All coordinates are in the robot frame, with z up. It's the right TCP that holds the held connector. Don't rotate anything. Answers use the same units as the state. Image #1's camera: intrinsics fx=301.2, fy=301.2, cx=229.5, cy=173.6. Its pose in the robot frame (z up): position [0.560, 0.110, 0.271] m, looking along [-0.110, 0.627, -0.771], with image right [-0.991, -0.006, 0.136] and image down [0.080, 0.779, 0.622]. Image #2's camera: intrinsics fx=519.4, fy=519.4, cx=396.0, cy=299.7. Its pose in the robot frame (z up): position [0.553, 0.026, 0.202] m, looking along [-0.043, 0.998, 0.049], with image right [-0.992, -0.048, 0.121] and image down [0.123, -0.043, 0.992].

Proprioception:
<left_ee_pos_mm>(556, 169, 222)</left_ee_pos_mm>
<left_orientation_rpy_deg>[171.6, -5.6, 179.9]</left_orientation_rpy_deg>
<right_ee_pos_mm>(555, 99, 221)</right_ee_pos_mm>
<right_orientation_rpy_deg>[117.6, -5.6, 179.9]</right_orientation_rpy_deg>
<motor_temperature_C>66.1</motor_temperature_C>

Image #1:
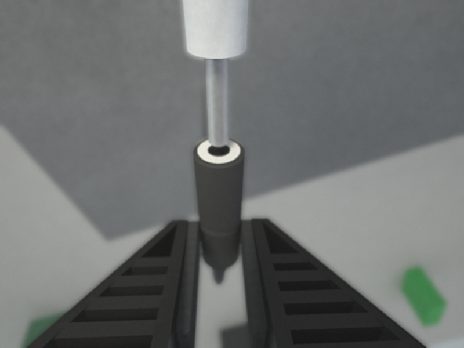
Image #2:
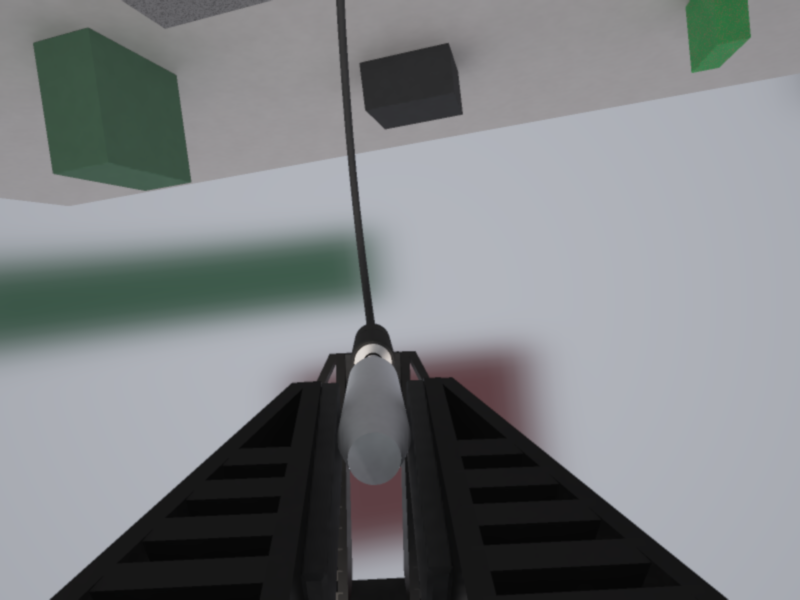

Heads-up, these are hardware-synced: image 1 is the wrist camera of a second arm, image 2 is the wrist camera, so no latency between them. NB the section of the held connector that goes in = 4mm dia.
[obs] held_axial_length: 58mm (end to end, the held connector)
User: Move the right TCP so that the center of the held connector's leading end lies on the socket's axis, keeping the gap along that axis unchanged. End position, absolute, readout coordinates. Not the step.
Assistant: (555, 99, 221)
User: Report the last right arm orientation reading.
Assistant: [117.6, -5.6, 179.9]
